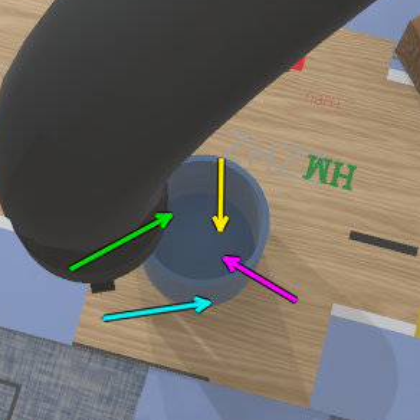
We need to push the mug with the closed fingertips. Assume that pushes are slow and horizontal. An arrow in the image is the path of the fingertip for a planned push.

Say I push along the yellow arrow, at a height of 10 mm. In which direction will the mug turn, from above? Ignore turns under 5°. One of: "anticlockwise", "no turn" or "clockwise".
clockwise
